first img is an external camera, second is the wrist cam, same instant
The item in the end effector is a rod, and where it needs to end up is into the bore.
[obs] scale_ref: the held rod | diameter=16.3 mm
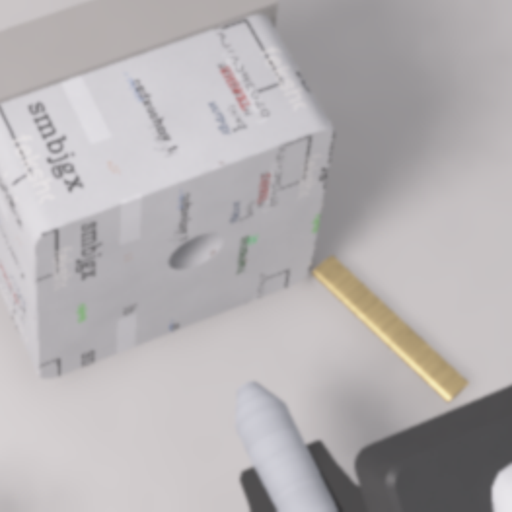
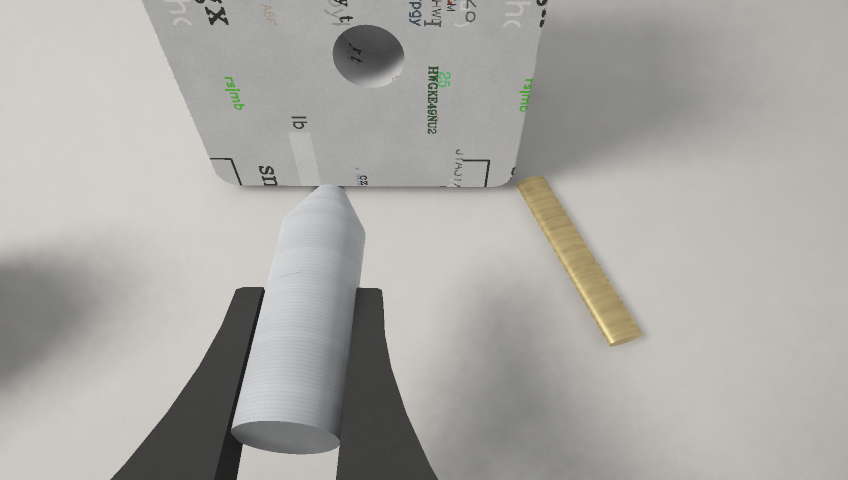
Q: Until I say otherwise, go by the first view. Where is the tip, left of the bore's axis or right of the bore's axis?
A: left
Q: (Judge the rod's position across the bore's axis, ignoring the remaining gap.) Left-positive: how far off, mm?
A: 5 mm
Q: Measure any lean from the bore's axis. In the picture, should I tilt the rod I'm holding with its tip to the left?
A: Yes
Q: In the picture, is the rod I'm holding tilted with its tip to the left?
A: No
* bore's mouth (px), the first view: (196,251)
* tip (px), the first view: (247,387)
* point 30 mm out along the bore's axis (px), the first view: (238,333)
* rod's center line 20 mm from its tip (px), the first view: (275,446)
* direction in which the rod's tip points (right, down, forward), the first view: [-0.38, -0.75, 0.55]
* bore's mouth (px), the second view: (368,57)
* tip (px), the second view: (330,195)
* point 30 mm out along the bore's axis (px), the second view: (360,137)
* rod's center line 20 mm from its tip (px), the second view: (315,276)
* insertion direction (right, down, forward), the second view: [0.00, -0.80, 0.61]
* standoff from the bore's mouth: 46 mm
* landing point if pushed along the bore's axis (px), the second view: (350,62)
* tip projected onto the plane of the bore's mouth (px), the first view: (181,259)
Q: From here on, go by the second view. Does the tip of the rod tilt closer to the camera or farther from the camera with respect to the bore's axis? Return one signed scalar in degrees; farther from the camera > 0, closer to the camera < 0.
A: -0.4
